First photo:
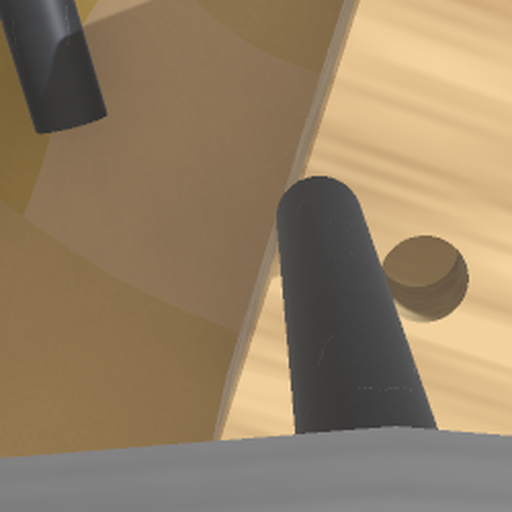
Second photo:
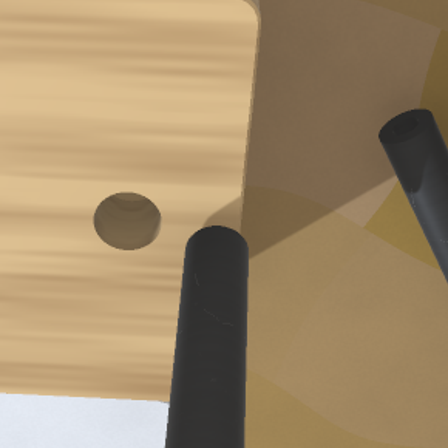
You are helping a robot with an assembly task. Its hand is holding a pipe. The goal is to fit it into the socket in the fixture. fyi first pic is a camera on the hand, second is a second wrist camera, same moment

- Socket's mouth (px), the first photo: (423, 279)
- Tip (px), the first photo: (319, 219)
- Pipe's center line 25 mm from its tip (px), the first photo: (329, 267)
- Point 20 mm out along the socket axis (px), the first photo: (433, 324)
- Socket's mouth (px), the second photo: (127, 221)
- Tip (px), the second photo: (216, 252)
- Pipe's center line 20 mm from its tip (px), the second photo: (212, 321)
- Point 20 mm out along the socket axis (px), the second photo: (121, 286)
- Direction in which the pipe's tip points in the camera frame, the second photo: [0.11, -0.63, 0.77]
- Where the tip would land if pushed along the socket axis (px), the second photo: (216, 244)
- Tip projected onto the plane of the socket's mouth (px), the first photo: (319, 214)
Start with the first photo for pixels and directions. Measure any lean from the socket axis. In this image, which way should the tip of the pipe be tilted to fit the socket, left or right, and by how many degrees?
Right, 3 degrees
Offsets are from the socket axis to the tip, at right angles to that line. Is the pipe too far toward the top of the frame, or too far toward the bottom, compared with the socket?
Too far toward the top
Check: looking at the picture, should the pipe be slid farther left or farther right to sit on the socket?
Farther right
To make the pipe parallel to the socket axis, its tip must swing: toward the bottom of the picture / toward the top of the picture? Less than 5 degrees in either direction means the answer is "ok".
ok
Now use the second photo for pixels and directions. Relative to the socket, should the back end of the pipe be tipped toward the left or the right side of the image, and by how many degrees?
Toward the right side, 3 degrees
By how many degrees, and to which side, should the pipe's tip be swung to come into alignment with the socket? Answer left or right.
3 degrees, left
